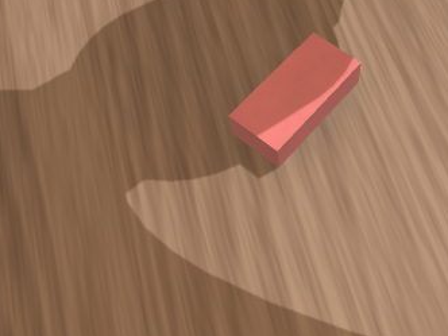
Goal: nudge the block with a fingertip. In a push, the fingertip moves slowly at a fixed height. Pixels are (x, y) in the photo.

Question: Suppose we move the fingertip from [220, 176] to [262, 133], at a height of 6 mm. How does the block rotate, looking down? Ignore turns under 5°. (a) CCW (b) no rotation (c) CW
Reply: b
